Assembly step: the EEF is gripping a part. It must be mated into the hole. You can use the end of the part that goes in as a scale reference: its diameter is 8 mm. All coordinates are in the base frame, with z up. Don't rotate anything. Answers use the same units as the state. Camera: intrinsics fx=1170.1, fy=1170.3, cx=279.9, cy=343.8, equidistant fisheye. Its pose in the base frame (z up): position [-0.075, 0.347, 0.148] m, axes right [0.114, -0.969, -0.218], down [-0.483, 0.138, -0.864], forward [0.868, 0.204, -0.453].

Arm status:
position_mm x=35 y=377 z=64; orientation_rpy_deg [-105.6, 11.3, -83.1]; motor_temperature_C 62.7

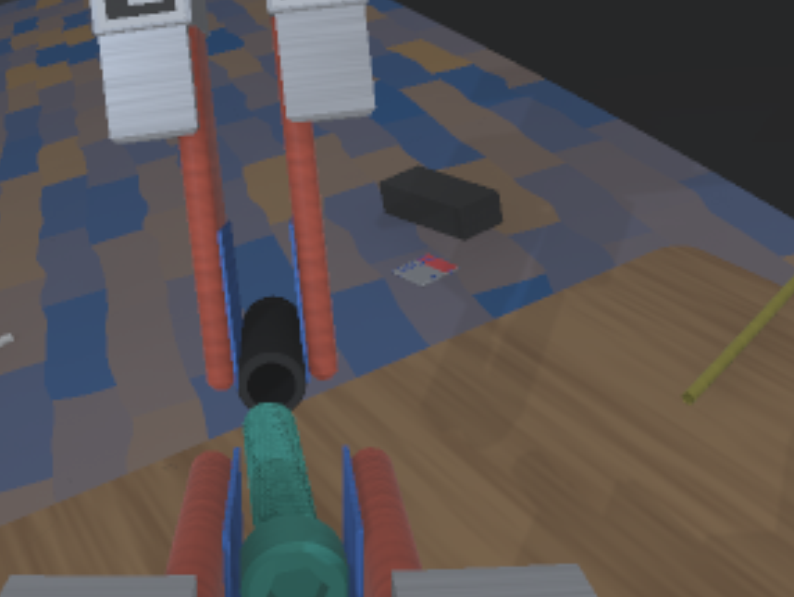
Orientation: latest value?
[-105.6, 11.3, -83.1]
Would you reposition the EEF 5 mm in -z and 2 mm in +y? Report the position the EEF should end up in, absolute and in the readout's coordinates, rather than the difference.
x=35 y=379 z=59
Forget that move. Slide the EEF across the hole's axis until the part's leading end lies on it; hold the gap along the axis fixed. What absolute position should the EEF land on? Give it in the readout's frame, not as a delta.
x=34 y=378 z=59
